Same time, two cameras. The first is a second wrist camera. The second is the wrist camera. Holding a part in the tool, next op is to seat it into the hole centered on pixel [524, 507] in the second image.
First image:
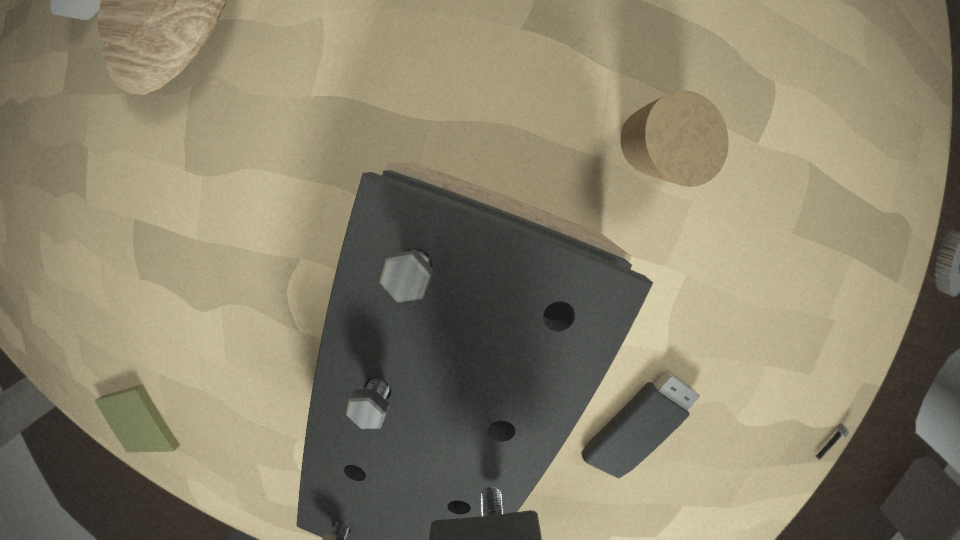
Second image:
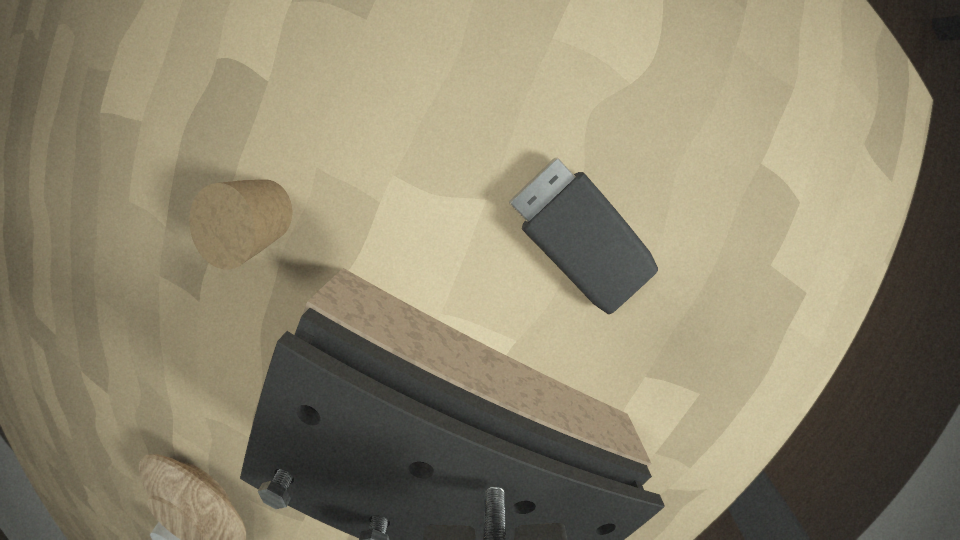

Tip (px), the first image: (491, 492)
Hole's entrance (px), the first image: (459, 507)
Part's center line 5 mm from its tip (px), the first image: (491, 507)
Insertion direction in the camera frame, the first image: [0.05, -0.27, 0.96]
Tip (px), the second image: (494, 492)
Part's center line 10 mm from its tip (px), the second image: (494, 522)
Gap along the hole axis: 3 mm
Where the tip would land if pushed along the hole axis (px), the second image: (494, 485)
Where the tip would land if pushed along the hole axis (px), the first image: (491, 485)
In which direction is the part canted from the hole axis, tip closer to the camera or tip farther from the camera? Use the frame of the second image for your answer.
Farther
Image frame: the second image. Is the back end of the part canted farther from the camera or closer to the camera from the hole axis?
Closer
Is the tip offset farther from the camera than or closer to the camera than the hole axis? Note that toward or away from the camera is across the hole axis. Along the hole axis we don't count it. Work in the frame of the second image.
Closer
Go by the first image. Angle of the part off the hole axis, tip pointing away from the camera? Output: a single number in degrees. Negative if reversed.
2
